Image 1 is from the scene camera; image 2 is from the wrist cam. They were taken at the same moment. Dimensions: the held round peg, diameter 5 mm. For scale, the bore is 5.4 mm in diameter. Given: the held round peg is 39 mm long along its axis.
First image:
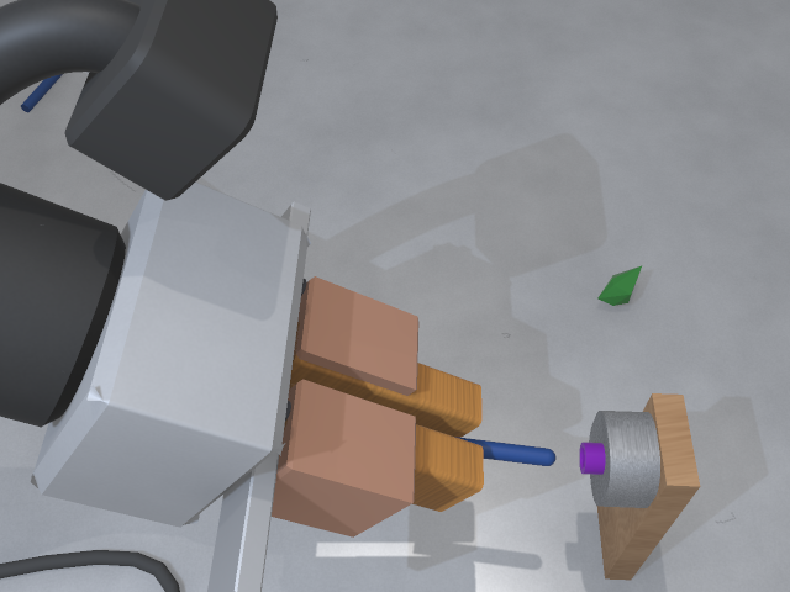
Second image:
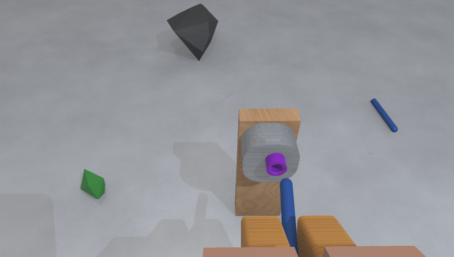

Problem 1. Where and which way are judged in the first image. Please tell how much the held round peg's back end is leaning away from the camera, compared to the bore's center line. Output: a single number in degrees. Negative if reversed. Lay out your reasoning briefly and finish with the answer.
If it were straight, the held round peg would be seen about 80° from end-on
It's seen about 83° from end-on
Its back end leans 83 - 80 = 3° away from the camera, so its leading end points toward the camera
Answer: 3

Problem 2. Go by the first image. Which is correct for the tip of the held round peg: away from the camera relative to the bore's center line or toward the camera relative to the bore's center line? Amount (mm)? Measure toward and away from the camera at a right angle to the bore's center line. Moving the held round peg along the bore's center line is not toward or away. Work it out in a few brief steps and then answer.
The first image: leading end at [555, 458], bore at [582, 458]
The second image: leading end at [285, 179], bore at [276, 169]
Let g be the gap along the axis, d the offset away from the first image's camera, and s the offset downward in the first image
s ≈ 0.4 mm
In the first image it looks 7.2 mm out along the axis: 0.98 g + 0.2 d = 7.2
In the second image it looks 2.9 mm across the axis (right is positive): -0.62 d + 0.79 s = 2.9
Solving: g = 8.2 mm, d = -4.2 mm
Answer: 4.2 mm toward

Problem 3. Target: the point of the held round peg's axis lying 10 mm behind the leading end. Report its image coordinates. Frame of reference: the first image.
[519, 453]

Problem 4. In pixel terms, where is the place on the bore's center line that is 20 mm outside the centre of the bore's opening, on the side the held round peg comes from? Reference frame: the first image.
[510, 455]

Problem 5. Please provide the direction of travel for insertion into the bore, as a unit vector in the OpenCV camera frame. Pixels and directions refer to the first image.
[1.00, 0.03, -0.02]

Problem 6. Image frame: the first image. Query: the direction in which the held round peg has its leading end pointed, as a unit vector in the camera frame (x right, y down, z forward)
[0.99, 0.11, -0.08]

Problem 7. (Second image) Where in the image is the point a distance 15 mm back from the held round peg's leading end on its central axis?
[288, 212]

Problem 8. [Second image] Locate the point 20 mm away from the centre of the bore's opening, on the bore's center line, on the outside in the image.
[283, 210]

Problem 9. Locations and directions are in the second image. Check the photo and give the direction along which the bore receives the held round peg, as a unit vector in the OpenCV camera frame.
[-0.01, -0.68, 0.73]

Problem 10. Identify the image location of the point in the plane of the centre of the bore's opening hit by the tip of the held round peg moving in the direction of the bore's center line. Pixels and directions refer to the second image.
[282, 163]

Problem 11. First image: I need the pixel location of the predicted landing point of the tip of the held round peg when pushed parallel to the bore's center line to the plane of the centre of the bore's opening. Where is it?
[585, 459]

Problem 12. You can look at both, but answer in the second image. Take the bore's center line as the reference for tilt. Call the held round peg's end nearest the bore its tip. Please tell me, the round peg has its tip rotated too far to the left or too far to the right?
Too far to the right.

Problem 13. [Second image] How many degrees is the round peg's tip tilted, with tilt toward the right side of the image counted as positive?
6°
